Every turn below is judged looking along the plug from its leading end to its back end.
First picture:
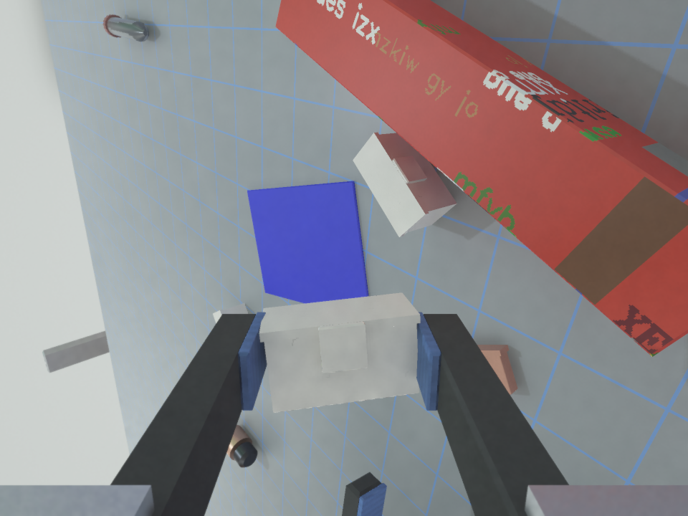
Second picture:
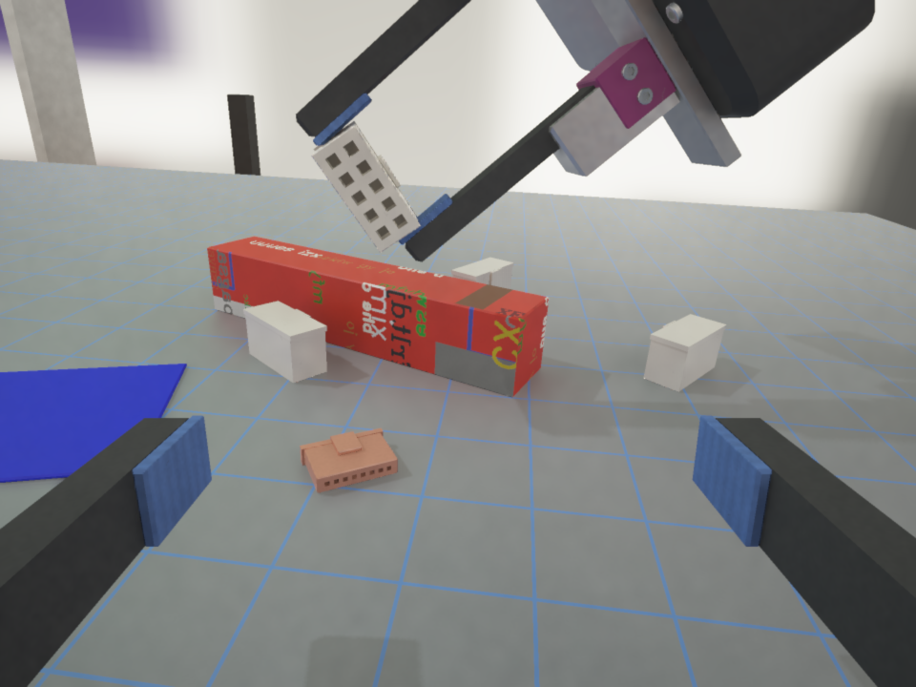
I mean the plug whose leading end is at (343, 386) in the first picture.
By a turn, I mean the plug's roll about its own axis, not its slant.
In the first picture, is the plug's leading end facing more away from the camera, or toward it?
Away

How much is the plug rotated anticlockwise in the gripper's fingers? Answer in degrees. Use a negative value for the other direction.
-7
